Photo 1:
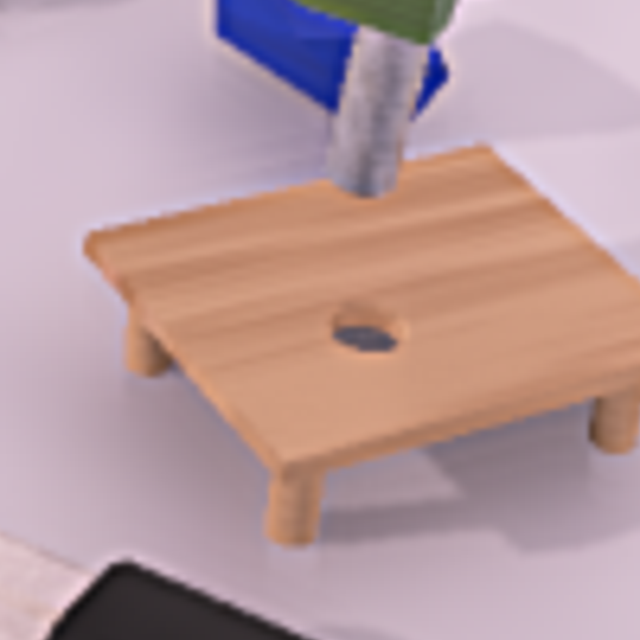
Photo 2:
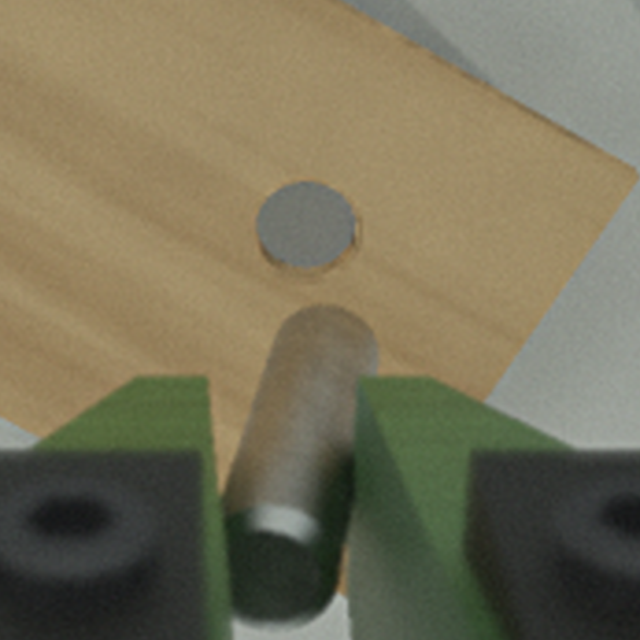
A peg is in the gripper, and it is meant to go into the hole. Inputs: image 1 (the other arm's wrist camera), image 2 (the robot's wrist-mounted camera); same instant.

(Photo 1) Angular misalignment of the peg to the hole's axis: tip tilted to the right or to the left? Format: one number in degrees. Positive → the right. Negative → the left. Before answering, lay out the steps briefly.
Tip at [358, 184]
10 mm back along its center line: [380, 92]
If it were straight, that would be at [370, 93]
The difference has a component of 9.5 px to the right
At about 10.77 px/mm, that's 9.5 / 10.77 = 0.9 mm
Its tail end leans asin(0.9 / 10) = 5° that way, so its tip points to the left
Answer: -5

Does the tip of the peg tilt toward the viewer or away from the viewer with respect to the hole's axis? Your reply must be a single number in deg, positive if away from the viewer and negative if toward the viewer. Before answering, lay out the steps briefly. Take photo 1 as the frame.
Tip at [358, 184]
10 mm back along its center line: [380, 92]
If it were straight, that would be at [370, 93]
The difference has a component of 3.1 px away from the viewer
At about 5.38 px/mm, that's 3.1 / 5.38 = 0.6 mm
Its tail end leans asin(0.6 / 10) = 3° that way, so its tip points toward the viewer
Answer: -3

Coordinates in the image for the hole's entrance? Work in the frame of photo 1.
[367, 327]

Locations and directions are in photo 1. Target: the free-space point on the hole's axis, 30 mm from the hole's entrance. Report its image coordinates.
[406, 62]

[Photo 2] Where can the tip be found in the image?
[326, 350]

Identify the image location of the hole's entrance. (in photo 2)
[305, 232]

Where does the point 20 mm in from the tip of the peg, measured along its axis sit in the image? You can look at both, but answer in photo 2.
[295, 471]

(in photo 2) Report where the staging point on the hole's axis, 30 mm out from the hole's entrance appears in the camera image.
[301, 403]

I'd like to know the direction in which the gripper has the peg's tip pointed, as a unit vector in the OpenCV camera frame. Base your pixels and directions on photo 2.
[0.16, -0.35, 0.92]

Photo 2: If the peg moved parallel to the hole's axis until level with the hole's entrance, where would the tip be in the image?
[326, 263]

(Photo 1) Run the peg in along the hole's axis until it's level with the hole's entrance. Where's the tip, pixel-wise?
[338, 325]
